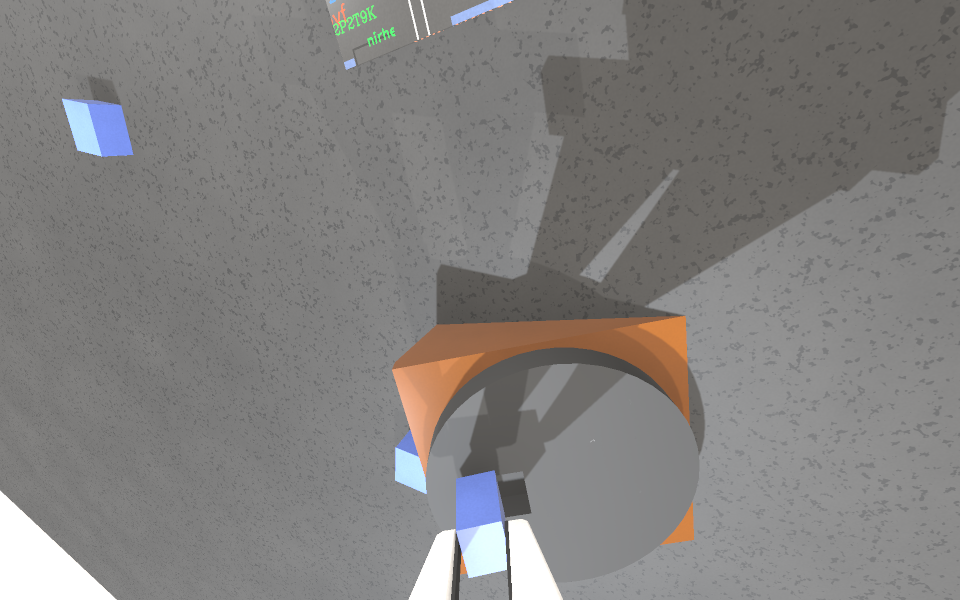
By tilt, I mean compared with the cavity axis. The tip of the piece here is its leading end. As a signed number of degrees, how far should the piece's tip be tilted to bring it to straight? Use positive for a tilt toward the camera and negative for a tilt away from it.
+4°
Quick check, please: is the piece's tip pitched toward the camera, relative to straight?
No
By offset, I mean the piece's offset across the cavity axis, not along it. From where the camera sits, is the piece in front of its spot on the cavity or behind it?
in front
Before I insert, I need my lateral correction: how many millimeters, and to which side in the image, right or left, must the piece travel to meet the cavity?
9 mm, right
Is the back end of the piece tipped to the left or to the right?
right
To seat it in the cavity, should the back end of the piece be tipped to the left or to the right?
left
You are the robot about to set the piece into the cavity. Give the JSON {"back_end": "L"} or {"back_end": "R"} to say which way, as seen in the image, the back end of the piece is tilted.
{"back_end": "R"}
